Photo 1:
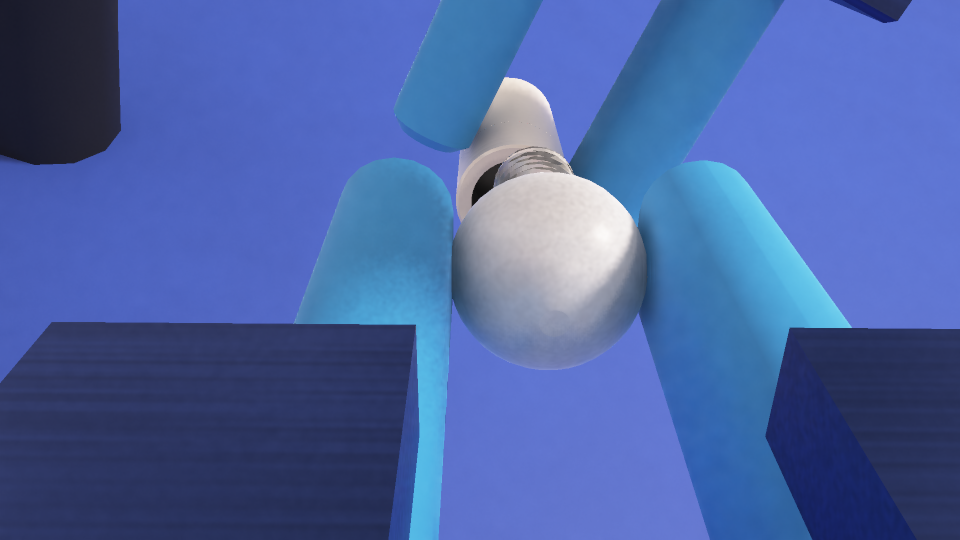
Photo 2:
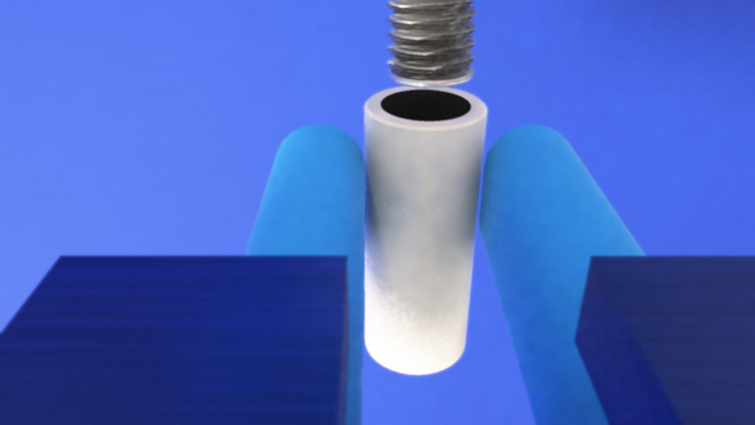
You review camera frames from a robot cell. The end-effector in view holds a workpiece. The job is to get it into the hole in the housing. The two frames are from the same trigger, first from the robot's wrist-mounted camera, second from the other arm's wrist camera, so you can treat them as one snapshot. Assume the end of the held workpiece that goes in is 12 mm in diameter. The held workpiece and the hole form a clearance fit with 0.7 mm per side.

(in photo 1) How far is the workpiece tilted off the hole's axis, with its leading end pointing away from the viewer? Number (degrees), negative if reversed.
-3
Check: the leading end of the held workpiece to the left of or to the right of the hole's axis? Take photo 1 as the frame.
right
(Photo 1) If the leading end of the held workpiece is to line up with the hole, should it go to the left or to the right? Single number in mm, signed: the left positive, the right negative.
+3.2
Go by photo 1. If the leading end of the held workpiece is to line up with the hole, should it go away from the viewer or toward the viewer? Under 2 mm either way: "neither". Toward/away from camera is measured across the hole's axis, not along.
away
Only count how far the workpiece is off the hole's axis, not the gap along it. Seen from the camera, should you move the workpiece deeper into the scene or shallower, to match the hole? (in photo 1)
Deeper
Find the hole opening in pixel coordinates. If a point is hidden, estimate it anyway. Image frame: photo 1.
[514, 202]
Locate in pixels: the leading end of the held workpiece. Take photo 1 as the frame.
[534, 183]
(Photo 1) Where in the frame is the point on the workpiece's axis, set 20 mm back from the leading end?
[543, 247]
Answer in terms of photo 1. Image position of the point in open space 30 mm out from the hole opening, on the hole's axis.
[523, 291]
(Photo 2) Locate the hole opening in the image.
[425, 104]
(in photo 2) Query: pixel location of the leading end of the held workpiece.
[430, 76]
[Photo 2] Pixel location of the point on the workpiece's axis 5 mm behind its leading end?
[431, 39]
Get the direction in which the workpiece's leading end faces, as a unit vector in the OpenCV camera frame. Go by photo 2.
[0.02, 0.89, 0.45]
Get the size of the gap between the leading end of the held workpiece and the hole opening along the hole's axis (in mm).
6.1
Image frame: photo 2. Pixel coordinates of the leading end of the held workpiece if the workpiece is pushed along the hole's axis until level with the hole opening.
[428, 119]
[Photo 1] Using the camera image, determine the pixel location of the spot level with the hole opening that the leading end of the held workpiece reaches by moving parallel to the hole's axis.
[532, 170]
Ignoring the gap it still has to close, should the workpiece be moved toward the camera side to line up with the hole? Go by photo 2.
No
